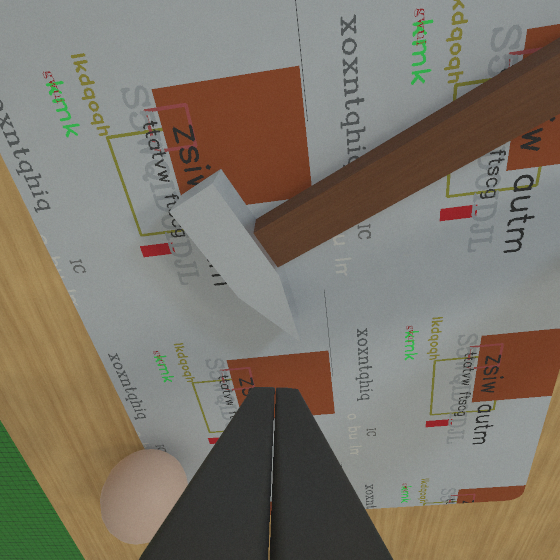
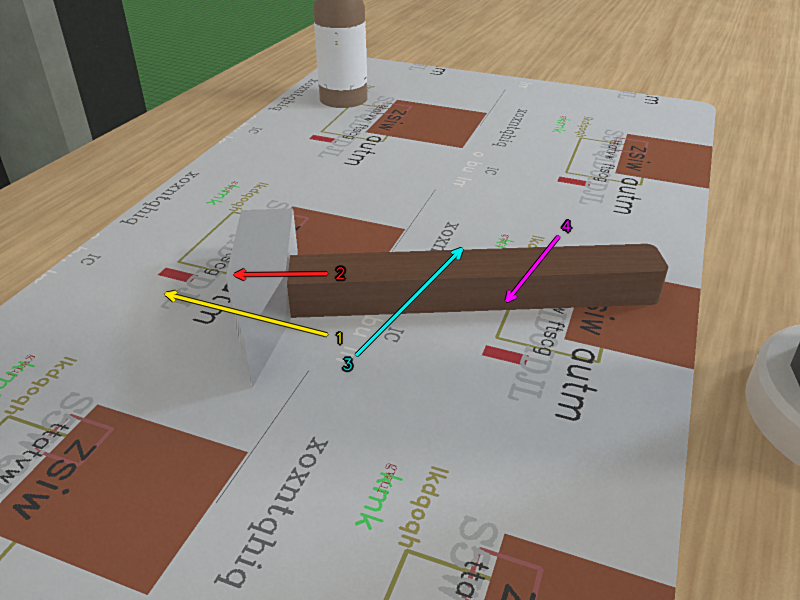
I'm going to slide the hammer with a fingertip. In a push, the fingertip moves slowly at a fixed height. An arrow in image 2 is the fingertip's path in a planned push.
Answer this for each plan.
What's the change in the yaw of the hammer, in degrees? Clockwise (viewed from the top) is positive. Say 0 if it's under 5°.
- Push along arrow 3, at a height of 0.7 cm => -30
